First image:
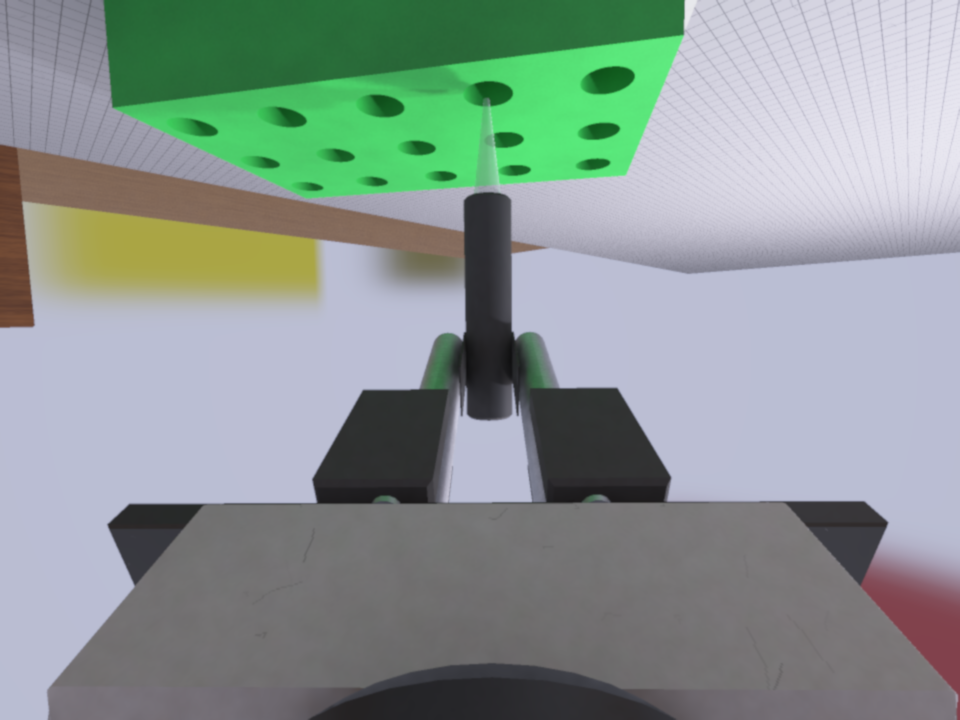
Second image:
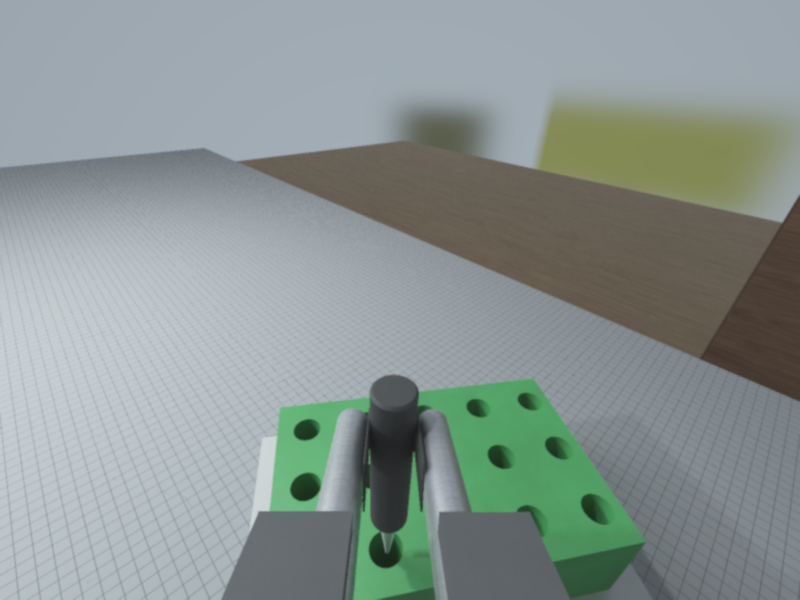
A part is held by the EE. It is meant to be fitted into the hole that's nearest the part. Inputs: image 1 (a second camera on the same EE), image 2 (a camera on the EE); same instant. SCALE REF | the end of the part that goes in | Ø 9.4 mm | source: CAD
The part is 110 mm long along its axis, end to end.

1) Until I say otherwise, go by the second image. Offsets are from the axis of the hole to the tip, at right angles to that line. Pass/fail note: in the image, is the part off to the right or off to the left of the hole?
Off to the right
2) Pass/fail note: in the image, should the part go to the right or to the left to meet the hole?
To the left
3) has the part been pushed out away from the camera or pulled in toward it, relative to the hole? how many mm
pulled in toward the camera, 2 mm
